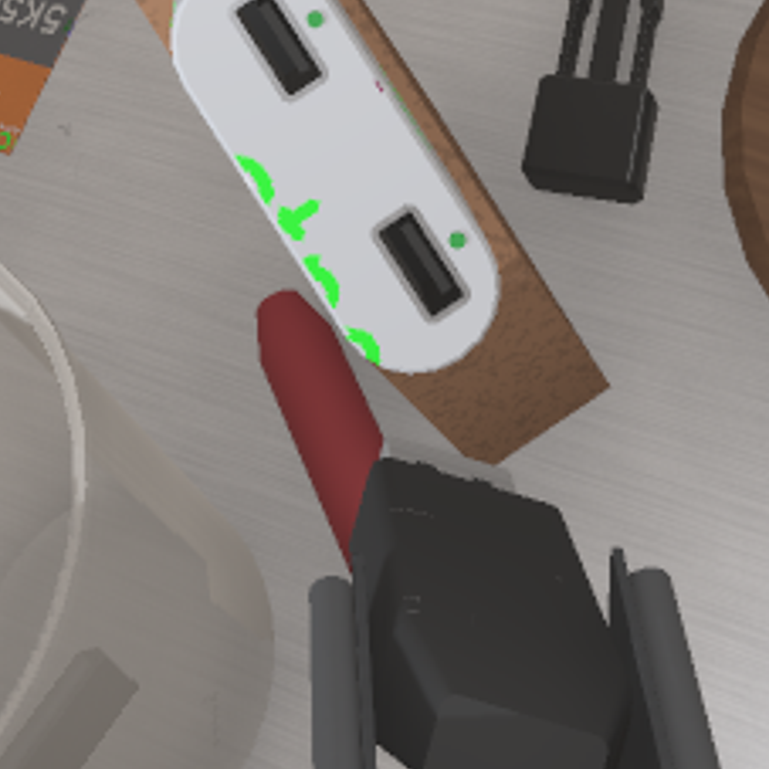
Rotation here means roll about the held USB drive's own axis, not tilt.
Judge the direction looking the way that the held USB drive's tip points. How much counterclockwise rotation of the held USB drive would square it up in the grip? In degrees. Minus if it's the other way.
18
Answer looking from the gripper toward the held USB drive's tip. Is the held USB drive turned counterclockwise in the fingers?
No
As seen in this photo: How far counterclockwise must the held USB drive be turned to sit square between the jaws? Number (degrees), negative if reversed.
18
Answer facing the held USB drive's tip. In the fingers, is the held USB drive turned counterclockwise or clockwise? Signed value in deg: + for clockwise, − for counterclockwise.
-18
